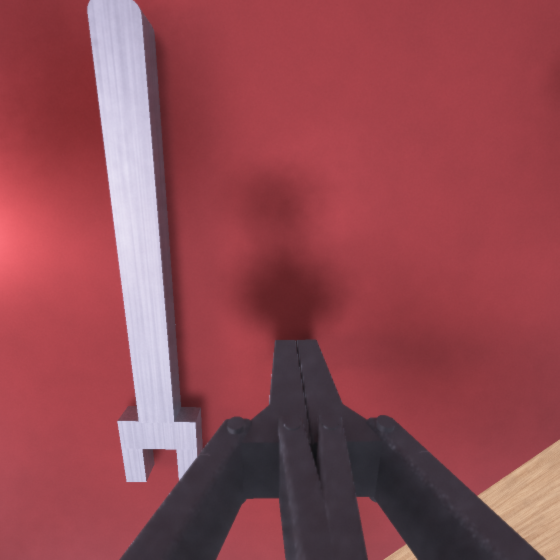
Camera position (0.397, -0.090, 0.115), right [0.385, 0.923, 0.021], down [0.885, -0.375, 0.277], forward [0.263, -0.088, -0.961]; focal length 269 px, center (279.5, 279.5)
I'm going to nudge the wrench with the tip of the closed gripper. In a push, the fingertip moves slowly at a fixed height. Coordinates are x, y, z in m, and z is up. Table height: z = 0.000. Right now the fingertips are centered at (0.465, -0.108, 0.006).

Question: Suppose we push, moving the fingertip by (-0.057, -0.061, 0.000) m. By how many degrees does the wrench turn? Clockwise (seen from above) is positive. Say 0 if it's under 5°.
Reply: 0
